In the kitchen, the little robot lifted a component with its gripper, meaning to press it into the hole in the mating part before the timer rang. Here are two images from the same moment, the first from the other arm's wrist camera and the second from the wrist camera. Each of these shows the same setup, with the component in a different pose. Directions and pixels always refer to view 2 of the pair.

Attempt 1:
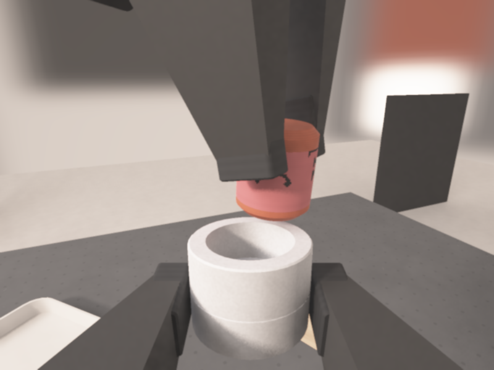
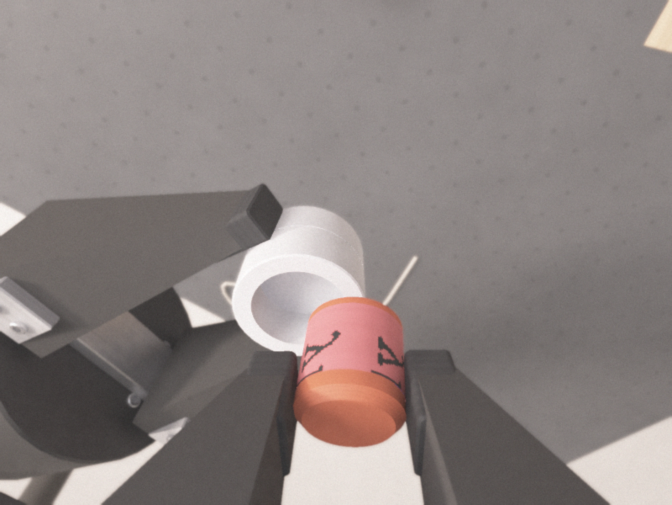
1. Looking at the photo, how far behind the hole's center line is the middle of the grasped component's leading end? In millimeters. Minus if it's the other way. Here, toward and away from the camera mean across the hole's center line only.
-1

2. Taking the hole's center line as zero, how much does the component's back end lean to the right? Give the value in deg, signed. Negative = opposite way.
-3.8

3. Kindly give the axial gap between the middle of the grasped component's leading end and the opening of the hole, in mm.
5 mm

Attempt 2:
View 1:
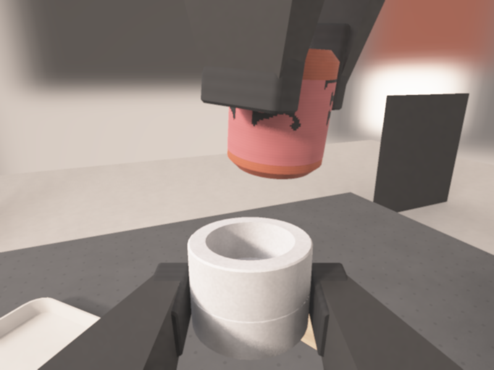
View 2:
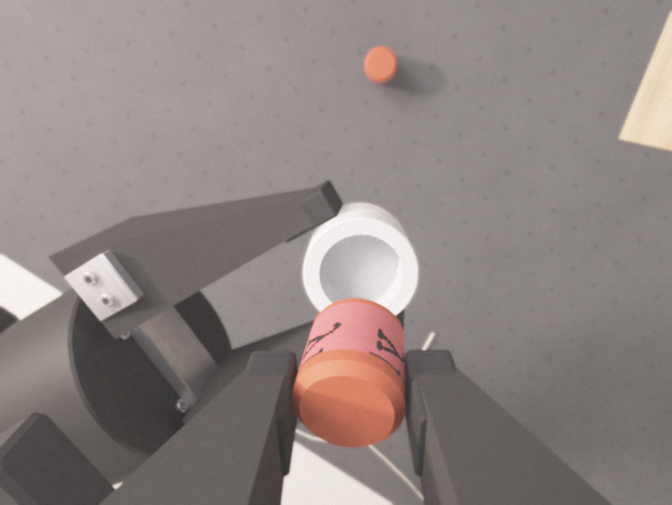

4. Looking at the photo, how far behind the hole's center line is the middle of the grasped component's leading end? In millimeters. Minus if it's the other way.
7

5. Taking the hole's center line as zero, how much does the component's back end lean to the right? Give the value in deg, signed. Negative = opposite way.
-7.2

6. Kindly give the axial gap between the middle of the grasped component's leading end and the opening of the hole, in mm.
21 mm

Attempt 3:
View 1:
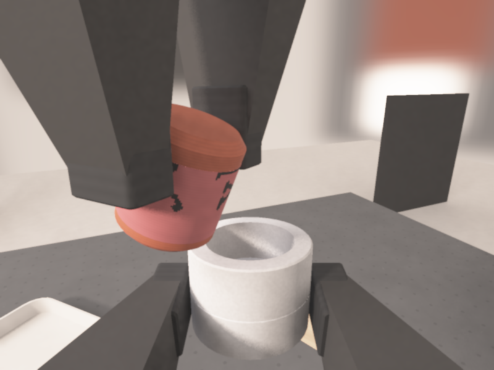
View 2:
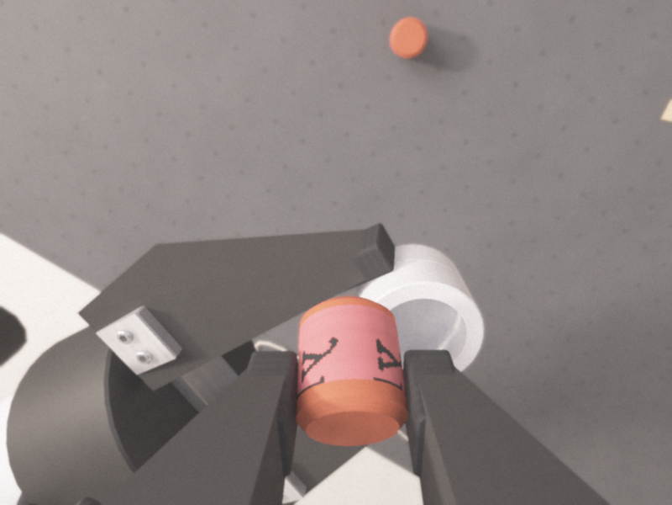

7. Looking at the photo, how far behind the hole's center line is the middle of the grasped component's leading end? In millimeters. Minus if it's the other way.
-14

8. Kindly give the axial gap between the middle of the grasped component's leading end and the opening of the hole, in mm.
8 mm

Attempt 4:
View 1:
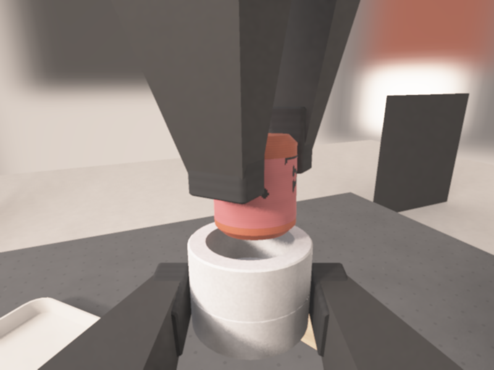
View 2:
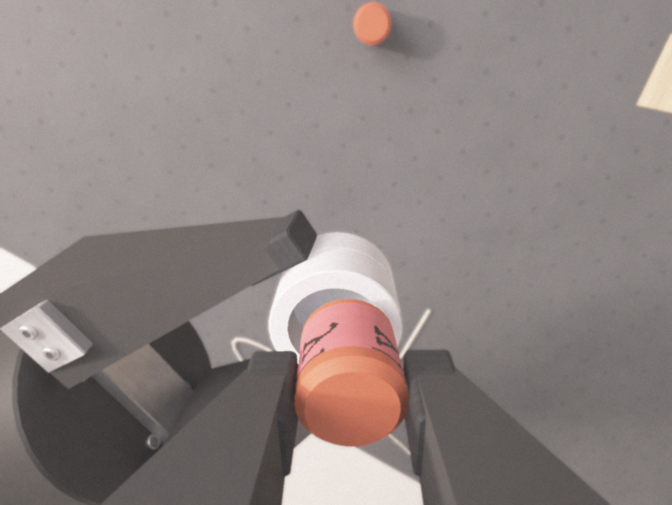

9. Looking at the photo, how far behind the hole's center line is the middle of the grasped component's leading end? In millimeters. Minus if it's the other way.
0

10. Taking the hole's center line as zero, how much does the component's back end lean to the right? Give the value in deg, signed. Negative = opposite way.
2.0

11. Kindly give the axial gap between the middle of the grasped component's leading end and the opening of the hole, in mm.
2 mm

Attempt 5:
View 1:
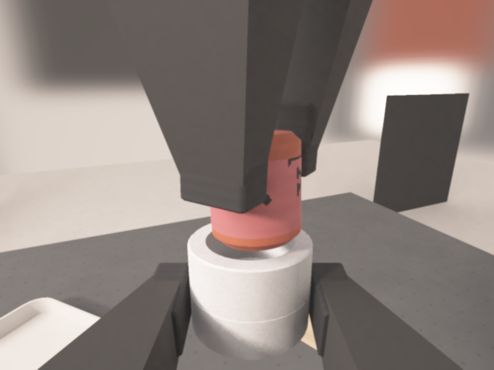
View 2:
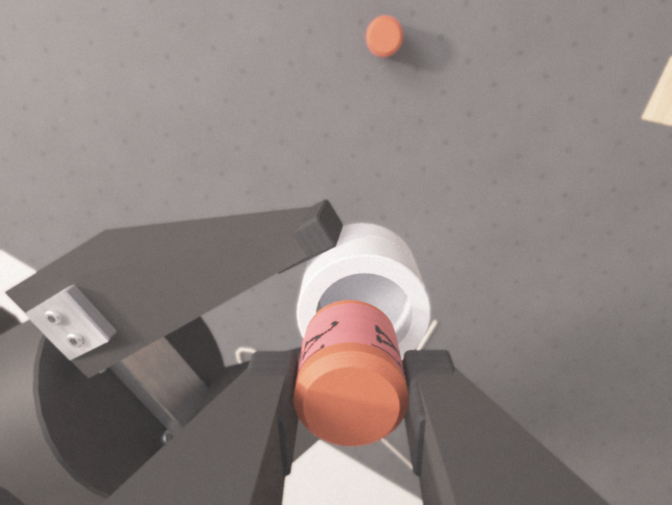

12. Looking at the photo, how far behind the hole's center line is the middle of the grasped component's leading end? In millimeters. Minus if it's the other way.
4

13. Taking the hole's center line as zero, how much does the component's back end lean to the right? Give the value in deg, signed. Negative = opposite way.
0.1

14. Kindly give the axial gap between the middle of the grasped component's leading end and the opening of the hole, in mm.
3 mm

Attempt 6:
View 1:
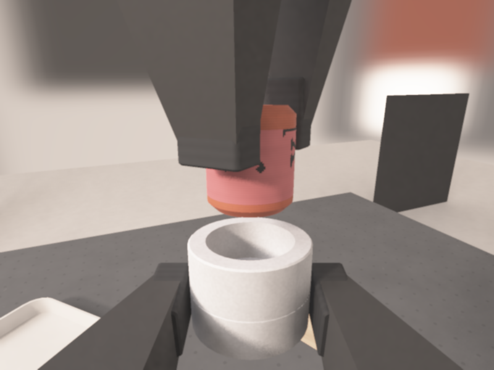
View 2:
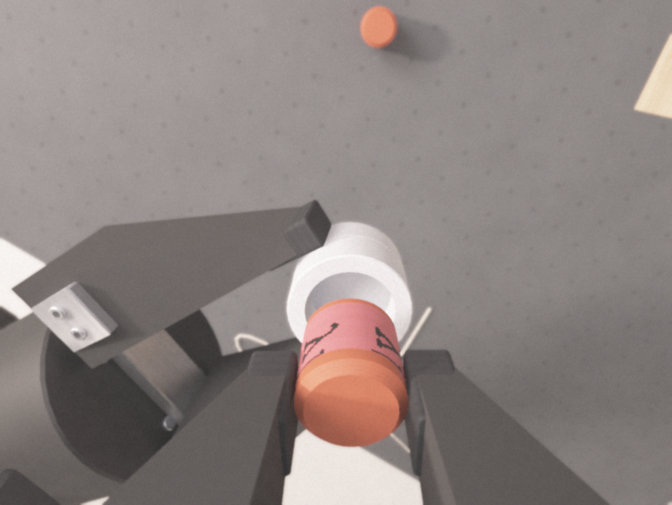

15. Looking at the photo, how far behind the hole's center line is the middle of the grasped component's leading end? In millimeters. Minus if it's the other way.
0

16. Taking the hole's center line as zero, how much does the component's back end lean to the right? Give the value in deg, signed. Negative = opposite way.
0.0

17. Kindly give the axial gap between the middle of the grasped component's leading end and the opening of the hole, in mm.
9 mm
